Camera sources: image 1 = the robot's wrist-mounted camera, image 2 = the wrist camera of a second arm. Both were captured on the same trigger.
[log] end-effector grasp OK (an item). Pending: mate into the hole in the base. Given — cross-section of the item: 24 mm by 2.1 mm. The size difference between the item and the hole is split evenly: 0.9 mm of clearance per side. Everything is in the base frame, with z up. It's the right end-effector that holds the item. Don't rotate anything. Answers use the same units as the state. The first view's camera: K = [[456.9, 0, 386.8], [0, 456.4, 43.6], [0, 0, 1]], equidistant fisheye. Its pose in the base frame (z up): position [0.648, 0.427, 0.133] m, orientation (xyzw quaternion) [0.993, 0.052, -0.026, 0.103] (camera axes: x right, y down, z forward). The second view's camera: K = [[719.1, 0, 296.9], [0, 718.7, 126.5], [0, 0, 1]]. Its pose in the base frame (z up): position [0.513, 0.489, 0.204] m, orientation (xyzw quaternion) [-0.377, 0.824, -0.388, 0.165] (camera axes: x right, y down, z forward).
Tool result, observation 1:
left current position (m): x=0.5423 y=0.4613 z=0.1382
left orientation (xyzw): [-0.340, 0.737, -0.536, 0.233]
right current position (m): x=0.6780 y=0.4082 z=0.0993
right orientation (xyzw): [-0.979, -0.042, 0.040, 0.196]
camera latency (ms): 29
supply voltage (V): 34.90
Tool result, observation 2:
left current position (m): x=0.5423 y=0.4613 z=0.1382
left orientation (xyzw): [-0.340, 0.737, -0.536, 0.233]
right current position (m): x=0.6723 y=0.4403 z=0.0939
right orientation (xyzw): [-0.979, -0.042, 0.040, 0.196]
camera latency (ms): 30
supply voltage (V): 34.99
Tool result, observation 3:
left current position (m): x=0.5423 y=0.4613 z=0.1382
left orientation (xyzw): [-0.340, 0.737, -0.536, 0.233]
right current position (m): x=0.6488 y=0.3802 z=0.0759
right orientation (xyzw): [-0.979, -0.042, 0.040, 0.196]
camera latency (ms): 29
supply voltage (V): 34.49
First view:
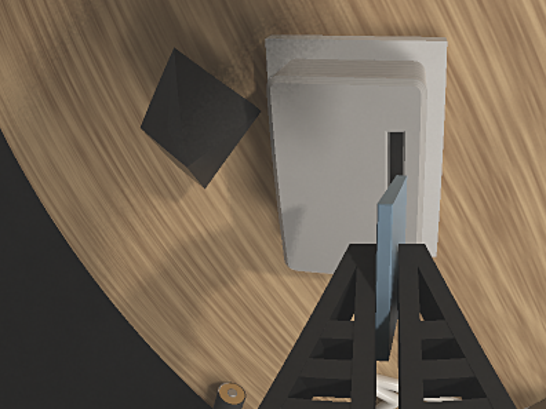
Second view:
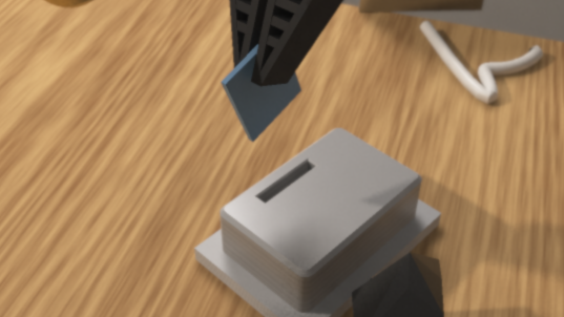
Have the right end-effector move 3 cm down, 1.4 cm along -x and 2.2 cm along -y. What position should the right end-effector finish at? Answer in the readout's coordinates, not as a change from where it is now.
x=0.6348 y=0.3582 z=0.0459
